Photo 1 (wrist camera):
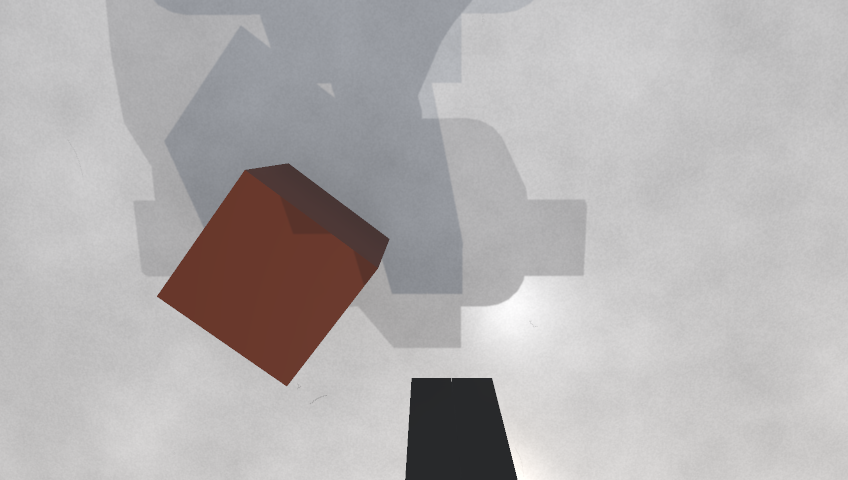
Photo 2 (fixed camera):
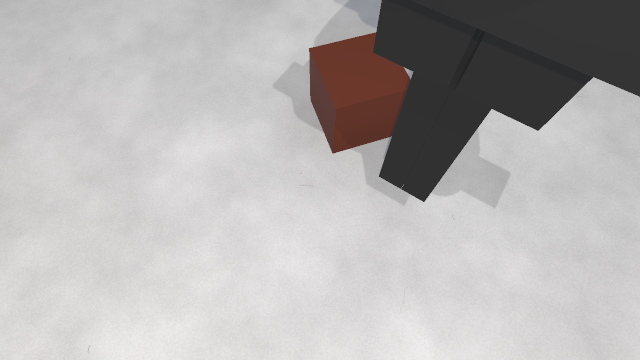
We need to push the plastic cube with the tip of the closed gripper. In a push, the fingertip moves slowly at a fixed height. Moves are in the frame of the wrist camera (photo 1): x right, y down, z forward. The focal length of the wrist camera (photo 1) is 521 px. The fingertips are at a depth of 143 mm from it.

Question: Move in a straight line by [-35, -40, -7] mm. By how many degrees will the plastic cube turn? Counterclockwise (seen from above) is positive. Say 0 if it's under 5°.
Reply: 37
